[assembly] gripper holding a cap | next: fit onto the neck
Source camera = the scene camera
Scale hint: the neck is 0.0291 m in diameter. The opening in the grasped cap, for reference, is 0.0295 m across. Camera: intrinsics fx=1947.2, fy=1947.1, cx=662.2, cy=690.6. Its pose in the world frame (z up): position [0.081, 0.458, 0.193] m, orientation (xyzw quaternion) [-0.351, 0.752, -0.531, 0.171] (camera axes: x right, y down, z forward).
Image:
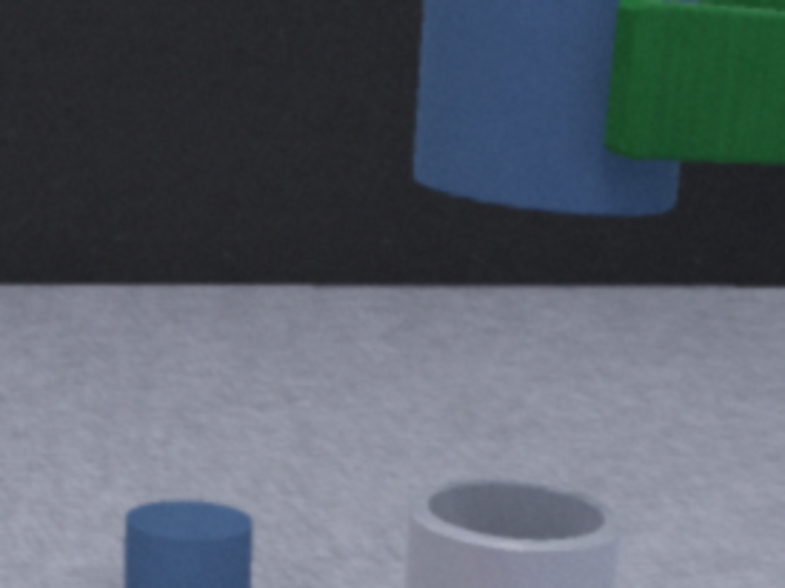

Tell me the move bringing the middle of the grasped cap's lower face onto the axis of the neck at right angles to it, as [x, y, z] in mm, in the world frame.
[0.0, -0.1, 0.0]
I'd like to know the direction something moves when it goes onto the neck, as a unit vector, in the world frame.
[0.00, 0.00, -1.00]
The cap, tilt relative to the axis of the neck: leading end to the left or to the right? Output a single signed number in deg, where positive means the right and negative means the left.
0.0
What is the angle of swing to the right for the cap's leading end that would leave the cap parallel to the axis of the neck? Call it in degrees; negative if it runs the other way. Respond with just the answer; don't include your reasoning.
0.0
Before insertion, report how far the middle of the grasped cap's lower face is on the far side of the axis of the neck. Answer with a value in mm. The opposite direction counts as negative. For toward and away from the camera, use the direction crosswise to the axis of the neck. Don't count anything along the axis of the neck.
-0.1
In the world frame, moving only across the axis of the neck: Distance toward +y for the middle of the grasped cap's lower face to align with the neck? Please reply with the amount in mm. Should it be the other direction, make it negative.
-0.1
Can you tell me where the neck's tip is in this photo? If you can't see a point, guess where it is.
[516, 511]
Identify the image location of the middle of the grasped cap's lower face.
[545, 190]
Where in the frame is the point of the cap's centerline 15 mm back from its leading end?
[556, 66]
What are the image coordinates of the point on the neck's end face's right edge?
[619, 521]
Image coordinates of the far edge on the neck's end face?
[519, 481]
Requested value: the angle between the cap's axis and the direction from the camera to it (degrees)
81.8
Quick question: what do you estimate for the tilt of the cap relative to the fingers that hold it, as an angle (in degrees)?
90.0
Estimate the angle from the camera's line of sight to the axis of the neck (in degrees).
72.6
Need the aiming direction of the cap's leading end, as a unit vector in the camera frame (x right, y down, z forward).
[-0.11, 0.92, 0.38]
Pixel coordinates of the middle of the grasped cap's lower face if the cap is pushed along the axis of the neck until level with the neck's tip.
[516, 511]
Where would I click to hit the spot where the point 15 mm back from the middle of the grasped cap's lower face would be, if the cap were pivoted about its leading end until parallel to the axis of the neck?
[556, 66]
